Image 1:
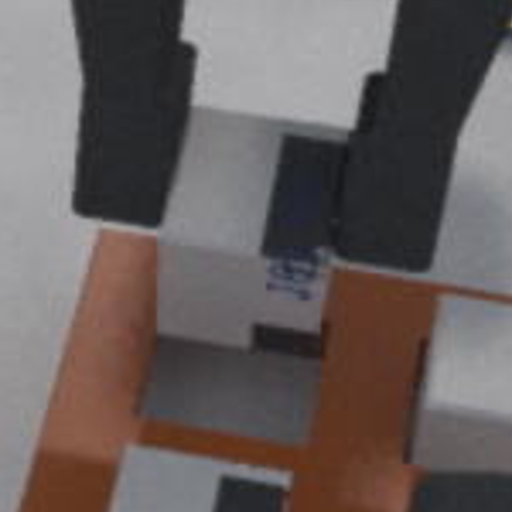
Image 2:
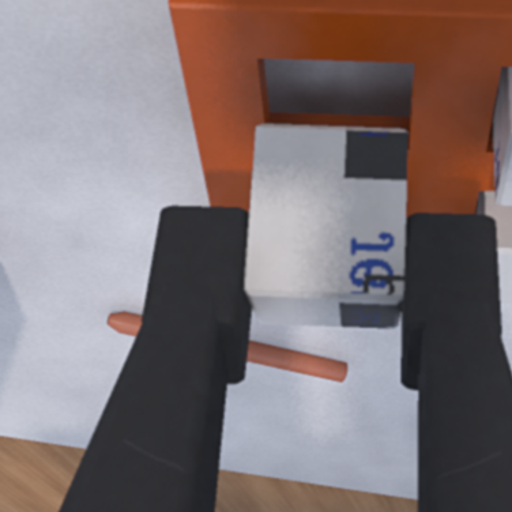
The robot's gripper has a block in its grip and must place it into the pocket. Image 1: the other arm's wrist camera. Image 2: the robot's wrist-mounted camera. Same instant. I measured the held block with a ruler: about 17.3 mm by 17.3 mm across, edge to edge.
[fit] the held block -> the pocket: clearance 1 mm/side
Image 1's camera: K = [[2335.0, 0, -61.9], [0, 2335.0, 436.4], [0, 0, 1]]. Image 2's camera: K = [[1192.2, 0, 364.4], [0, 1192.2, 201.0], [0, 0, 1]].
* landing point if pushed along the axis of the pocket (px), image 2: [337, 86]
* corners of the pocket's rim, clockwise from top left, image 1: [164, 294], [330, 322], [307, 447], [133, 416]
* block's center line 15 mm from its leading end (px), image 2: [328, 270]
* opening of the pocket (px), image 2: [337, 106]
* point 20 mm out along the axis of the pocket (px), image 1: [250, 241]
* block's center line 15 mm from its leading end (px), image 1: [255, 207]
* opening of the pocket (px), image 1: [233, 368]

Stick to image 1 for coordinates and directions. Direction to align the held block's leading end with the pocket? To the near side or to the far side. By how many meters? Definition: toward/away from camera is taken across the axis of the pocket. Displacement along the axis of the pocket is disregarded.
0.004 m to the near side

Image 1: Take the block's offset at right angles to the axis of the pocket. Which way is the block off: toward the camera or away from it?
Away from the camera, 4 mm.
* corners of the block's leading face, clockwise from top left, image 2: [262, 123], [402, 129], [398, 173], [272, 168]

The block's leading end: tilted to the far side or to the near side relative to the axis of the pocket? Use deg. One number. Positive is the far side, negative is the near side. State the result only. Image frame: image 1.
13

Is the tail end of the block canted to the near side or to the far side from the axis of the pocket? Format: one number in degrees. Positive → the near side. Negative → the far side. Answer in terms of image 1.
13
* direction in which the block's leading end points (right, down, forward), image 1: [0.07, 0.46, 0.88]
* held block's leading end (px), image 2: [334, 149]
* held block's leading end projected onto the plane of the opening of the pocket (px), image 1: [240, 340]
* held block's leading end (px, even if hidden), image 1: [248, 282]
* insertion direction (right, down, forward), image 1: [0.01, 0.65, 0.76]
